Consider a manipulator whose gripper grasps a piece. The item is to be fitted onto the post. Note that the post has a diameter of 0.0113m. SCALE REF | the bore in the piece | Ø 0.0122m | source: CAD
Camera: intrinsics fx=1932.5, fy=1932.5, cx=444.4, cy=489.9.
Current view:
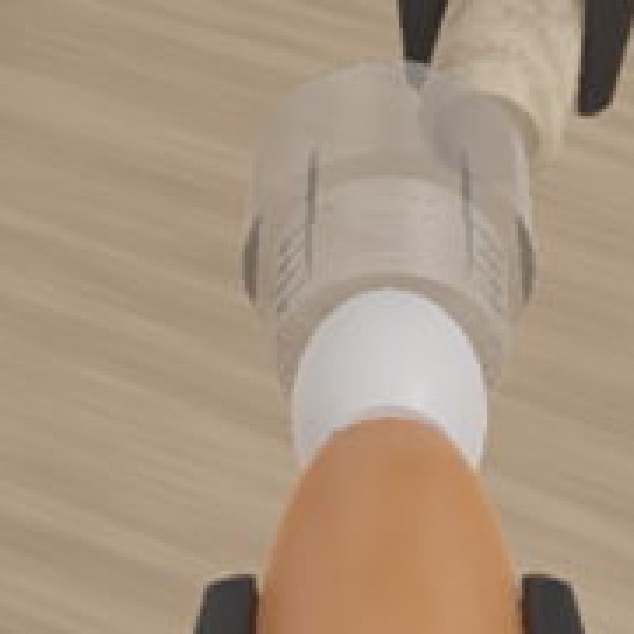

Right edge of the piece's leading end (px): (522, 198)
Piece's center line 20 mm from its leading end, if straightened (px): (335, 357)
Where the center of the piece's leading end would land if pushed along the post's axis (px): (399, 141)
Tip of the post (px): (486, 136)
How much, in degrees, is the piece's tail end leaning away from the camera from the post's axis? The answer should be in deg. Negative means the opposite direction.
-4
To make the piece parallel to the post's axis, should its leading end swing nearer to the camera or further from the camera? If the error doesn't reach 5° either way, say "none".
none
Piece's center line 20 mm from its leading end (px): (389, 354)
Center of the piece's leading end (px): (389, 175)
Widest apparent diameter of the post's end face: 108 px
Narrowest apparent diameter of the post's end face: 85 px
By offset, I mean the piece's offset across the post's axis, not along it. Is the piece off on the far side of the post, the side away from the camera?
Yes
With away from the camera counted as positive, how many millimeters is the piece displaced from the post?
2.8 mm
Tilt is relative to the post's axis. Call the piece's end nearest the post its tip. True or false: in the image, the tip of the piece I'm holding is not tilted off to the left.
False
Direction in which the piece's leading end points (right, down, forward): [-0.02, -0.72, 0.69]
